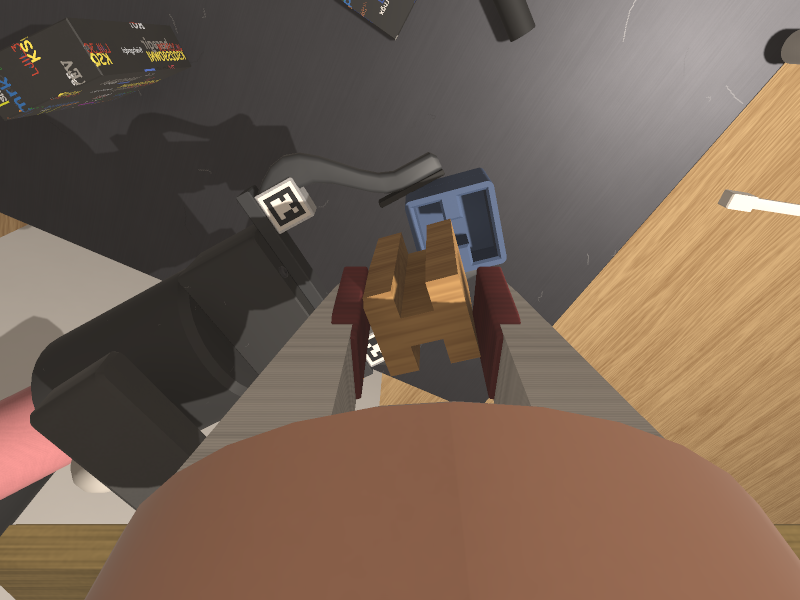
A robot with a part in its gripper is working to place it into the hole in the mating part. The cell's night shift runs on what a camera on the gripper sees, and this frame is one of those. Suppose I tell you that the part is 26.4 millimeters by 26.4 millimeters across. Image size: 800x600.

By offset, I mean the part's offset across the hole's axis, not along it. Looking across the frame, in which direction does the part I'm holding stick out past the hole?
To the left.
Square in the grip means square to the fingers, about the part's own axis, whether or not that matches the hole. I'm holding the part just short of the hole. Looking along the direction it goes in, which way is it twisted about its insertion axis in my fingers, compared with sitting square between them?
Counterclockwise
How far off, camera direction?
2.6 mm too far from the camera.
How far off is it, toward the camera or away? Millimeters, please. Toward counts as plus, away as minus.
-2.6 mm
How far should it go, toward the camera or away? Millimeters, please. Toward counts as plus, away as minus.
+2.6 mm
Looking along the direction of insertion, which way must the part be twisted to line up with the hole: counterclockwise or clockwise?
clockwise
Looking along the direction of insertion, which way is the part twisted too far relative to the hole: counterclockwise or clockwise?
counterclockwise
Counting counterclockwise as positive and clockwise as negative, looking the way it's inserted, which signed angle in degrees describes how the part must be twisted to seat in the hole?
-2°
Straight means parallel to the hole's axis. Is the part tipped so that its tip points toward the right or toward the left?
Its tip points toward the right.
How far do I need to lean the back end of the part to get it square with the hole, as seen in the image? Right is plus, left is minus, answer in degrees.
2°
